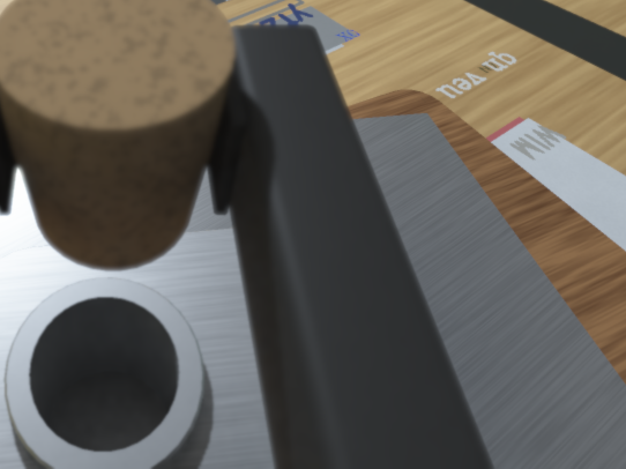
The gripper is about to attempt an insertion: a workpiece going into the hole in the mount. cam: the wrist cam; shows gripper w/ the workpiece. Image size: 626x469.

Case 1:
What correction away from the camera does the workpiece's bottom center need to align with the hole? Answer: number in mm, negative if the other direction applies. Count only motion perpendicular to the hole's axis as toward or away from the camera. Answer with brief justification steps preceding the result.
Bottom at (112, 195), hole at (104, 366)
Gap along the axis ≈ 36.7 mm
Pushed straight in, it lands at (118, 340)
Its miss has a component of 25.5 px further from the camera
Scale that way ≈ 6.19 px/mm
Offset = 25.5 / 6.19 = 4.1 mm
Answer: -4.1
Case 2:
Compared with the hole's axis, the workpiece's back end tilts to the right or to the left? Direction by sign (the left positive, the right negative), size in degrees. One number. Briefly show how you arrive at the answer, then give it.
Bottom at (112, 195)
20 mm back along its center line: (111, 87)
If it were straight, that would be at (107, 78)
The difference has a component of 3.4 px to the right
At about 9.07 px/mm, that's 3.4 / 9.07 = 0.4 mm
Its back end leans asin(0.4 / 20) = 1° that way, so its bottom points to the left
Answer: -1
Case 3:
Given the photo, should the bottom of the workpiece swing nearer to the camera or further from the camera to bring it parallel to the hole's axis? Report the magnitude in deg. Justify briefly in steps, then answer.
If it were straight, the workpiece would be seen about 39° from end-on
It's seen about 35° from end-on
Its back end leans 39 - 35 = 4° nearer to the camera, so its bottom points further from the camera
Answer: Nearer, 4°
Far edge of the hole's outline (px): (101, 296)
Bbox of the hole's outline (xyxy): [29, 296, 179, 451]
